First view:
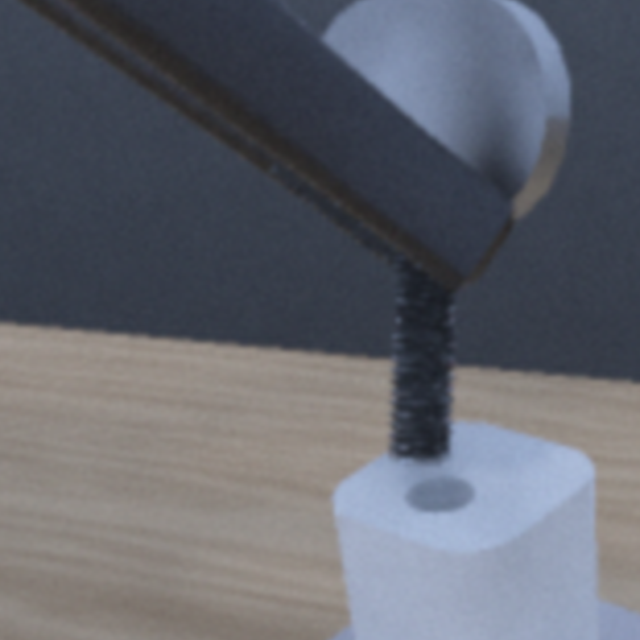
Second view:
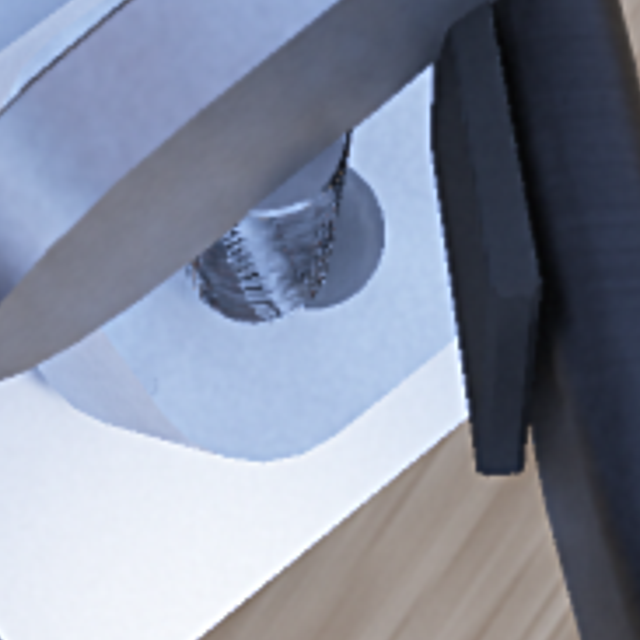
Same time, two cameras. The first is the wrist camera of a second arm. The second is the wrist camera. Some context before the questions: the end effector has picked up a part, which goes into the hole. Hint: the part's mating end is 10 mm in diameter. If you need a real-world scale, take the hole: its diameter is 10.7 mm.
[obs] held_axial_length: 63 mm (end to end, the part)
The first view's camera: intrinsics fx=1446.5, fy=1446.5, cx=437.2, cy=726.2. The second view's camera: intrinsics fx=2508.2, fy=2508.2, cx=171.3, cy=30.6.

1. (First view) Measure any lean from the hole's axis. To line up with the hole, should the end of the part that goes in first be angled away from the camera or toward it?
away
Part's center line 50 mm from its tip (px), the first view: (432, 99)
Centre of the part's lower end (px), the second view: (255, 254)
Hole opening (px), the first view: (440, 494)
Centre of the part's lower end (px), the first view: (419, 458)
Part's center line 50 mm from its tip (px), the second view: (268, 48)
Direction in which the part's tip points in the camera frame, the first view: [-0.04, 0.93, 0.37]
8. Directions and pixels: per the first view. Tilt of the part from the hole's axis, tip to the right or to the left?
Left
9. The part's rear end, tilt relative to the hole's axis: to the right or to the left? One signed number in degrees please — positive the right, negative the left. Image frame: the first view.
+8
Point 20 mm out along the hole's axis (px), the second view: (406, 227)
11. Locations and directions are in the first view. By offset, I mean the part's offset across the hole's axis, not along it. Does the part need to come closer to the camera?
Yes.
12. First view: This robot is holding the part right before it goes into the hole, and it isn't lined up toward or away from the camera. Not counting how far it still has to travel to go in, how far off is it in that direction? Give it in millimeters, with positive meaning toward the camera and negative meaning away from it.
-4.8 mm
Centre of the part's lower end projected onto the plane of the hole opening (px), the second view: (240, 255)
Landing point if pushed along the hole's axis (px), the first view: (422, 481)
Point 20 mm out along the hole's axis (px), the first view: (427, 371)
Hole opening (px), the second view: (312, 232)
